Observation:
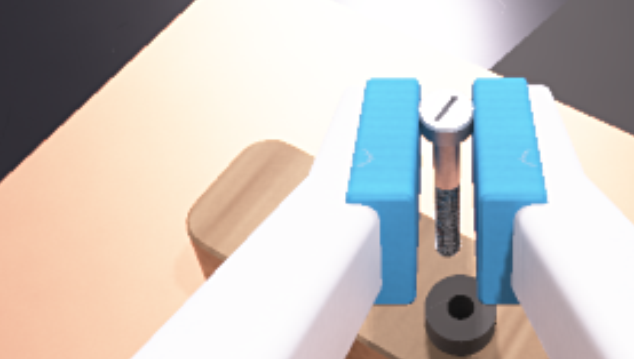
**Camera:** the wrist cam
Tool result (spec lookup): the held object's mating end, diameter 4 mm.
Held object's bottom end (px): [447, 247]
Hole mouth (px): [460, 307]
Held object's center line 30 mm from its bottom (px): [446, 122]
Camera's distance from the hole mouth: 16.7 cm
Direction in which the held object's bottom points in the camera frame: [0.02, 0.69, 0.72]
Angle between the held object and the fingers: 68°
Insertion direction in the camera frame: [0.01, 0.66, 0.76]
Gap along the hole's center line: 14.6 mm
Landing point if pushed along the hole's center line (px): [447, 291]
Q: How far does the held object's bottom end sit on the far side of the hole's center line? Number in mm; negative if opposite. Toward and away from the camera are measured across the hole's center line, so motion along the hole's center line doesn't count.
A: 2.7
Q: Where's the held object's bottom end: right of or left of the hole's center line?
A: Left
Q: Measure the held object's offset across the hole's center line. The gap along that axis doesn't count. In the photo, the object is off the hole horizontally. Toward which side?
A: The left side
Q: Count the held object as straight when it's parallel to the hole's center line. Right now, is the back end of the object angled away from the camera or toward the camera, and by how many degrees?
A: Away from the camera, 3 degrees
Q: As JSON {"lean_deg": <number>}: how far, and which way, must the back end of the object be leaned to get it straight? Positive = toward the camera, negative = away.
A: {"lean_deg": 3}
